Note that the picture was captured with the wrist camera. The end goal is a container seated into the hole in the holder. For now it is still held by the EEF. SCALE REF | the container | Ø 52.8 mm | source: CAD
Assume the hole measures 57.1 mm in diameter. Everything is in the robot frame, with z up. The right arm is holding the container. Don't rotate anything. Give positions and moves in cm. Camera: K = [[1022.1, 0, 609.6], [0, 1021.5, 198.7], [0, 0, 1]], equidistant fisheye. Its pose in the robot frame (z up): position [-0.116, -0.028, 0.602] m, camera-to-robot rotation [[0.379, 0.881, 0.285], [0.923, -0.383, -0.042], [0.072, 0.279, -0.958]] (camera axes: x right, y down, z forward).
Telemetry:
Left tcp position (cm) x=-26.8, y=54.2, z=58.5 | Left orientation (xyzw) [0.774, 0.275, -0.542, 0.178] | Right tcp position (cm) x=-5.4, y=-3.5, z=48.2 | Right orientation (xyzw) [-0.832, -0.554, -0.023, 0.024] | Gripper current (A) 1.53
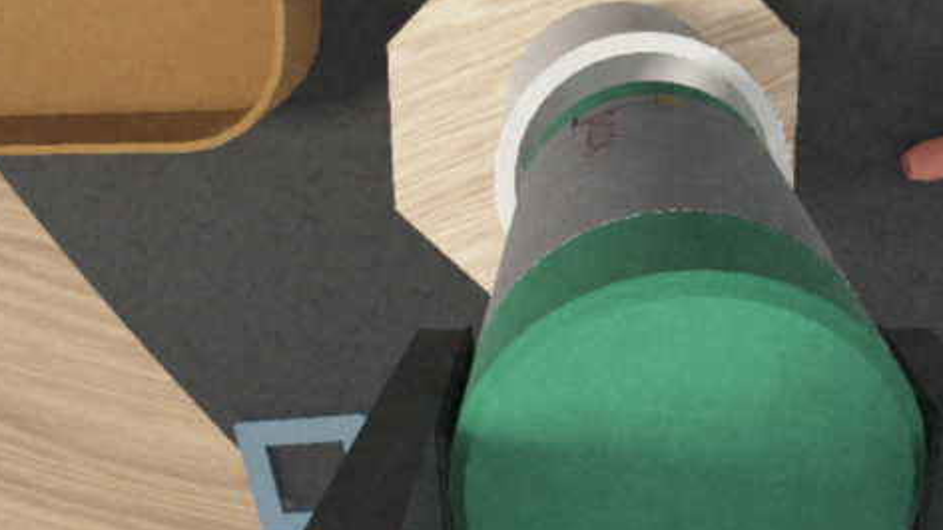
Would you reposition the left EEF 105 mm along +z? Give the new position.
x=-26.8, y=54.2, z=69.0
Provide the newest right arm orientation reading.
[-0.832, -0.554, -0.023, 0.024]
